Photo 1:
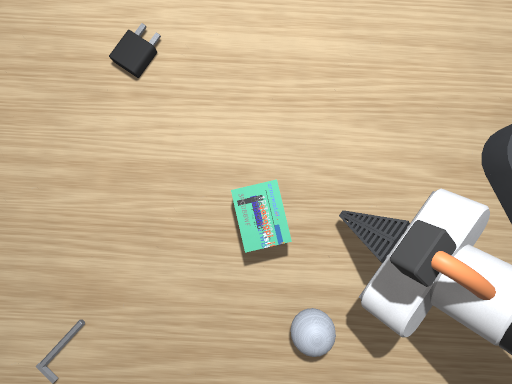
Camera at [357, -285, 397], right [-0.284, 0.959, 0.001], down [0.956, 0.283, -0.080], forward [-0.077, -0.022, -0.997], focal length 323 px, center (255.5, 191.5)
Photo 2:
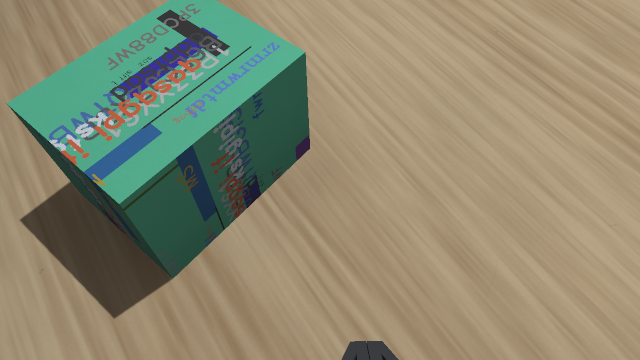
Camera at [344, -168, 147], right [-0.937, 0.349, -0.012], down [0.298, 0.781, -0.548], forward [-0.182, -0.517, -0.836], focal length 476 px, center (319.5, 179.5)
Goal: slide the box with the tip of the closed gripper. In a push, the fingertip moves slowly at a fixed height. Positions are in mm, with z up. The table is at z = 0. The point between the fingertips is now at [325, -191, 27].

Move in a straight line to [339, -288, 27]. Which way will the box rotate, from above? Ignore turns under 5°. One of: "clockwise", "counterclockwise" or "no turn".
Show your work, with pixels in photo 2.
The push goes from [366, 353] to [217, 94].
In photo 2, it goes mostly up.
The center of mass is at [182, 129]. Projected to the push's height, it's at [180, 124].
The push's line passes right of the center of mass.
Pushing up, right of the center of mass, turns it counterclockwise.
Answer: counterclockwise

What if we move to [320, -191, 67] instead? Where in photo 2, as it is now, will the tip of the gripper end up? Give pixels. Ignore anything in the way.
[405, 288]

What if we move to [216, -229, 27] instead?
[626, 120]
